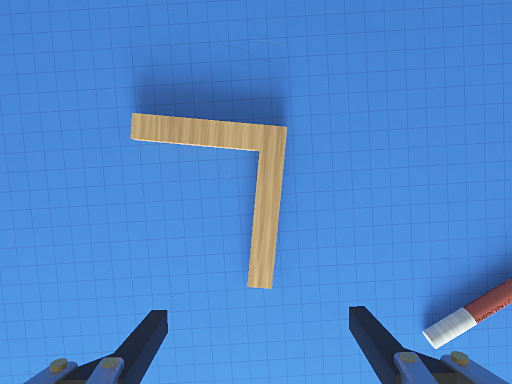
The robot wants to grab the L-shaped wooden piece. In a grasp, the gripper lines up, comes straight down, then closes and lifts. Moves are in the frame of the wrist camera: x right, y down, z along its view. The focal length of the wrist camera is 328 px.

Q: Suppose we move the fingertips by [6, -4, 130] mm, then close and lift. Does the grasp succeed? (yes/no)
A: no

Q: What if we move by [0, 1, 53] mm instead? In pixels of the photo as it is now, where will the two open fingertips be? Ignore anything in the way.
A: [191, 287] and [323, 284]

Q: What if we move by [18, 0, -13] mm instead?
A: [204, 334] and [404, 331]
